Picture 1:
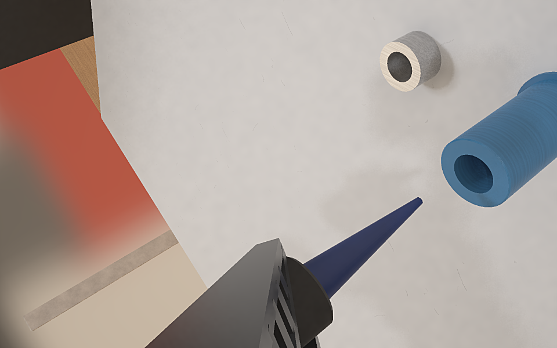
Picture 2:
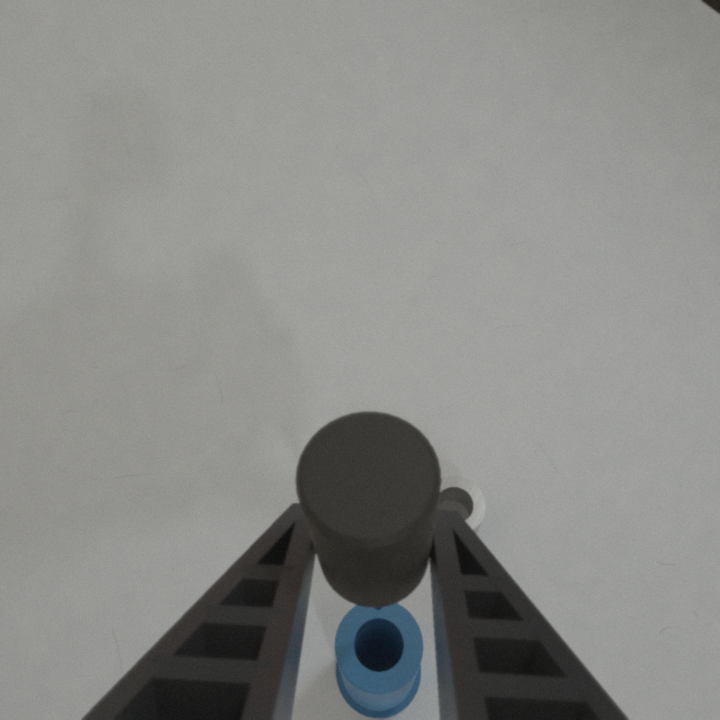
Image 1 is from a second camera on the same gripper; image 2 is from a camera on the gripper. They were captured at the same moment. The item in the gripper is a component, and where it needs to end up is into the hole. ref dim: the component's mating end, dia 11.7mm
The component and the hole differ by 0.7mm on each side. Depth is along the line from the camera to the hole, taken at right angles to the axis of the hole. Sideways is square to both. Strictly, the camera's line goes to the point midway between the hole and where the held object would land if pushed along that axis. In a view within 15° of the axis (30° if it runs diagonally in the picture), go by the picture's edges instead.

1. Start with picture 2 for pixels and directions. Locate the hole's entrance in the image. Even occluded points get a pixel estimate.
x=378, y=644
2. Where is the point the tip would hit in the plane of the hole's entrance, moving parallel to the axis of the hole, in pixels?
x=378, y=620
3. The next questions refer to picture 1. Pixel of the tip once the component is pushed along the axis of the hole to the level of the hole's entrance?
x=456, y=173
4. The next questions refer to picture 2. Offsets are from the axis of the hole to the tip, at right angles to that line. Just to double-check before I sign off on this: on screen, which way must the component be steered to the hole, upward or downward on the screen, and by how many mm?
Downward, 6.0 mm
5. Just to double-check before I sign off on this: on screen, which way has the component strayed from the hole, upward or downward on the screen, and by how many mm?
Upward, 6.0 mm
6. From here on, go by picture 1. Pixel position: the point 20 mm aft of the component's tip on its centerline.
x=372, y=237
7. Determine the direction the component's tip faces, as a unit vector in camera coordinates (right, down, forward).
[0.77, -0.49, 0.41]
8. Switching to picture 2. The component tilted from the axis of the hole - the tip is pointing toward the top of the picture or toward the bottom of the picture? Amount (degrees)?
0.0 degrees
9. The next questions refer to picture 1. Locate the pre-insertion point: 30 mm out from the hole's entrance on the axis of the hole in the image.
x=405, y=226
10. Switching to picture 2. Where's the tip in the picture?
x=378, y=605
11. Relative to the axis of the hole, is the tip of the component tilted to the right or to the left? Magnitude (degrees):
right, 1.2 degrees
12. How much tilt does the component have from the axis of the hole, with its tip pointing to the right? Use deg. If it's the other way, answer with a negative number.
1.2
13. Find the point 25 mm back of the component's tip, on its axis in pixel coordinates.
x=376, y=578
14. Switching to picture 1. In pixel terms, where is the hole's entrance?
x=472, y=174
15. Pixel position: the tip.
x=419, y=200
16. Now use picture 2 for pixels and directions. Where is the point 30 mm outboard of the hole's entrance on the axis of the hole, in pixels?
x=379, y=620
